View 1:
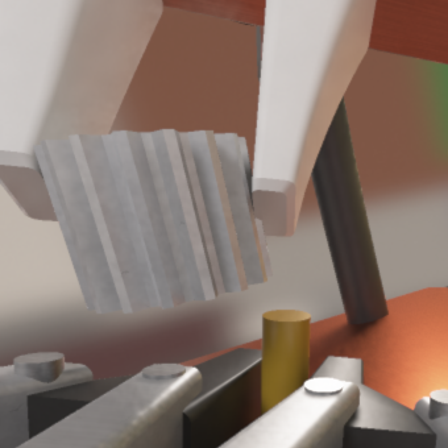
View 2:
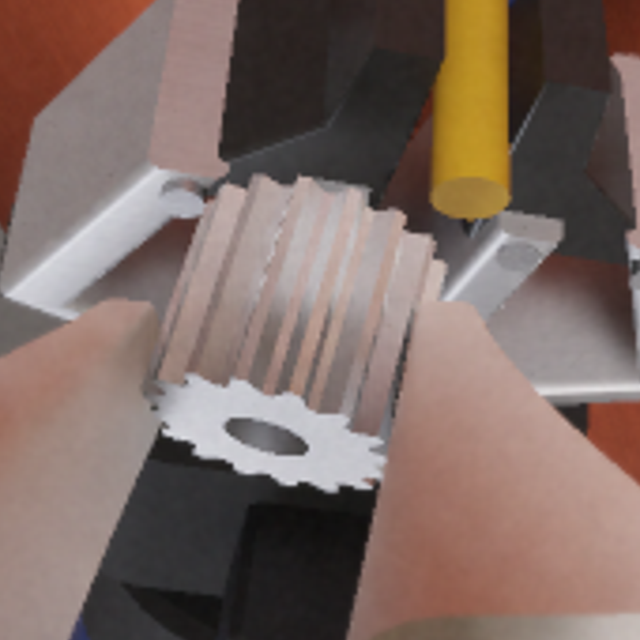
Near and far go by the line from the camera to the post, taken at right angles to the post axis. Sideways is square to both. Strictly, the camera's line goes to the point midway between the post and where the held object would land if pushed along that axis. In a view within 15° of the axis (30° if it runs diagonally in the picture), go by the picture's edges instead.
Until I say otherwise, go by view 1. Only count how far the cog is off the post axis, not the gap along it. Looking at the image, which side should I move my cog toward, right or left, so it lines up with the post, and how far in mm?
Right, 13.1 mm
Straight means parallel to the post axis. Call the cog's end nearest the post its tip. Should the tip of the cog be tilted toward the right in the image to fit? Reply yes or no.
no
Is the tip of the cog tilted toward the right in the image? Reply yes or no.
yes
